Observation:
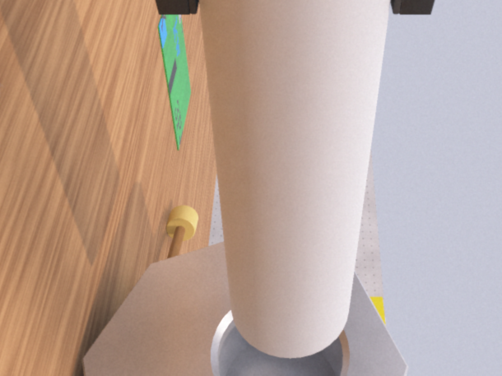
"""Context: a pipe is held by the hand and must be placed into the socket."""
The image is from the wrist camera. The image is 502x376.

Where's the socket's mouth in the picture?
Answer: (280, 350)

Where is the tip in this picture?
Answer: (289, 302)

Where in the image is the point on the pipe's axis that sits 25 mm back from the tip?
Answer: (290, 252)

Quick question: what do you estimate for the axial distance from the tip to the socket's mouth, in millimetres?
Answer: 20.4

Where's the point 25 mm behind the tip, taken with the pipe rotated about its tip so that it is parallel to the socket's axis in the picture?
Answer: (290, 252)

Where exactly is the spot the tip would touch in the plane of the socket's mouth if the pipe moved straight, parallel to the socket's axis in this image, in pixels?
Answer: (289, 336)

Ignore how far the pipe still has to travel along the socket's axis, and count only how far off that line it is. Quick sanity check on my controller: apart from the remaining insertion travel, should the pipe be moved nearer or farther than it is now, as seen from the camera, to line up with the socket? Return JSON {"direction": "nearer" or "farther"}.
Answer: {"direction": "nearer"}

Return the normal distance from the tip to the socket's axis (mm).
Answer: 5.8
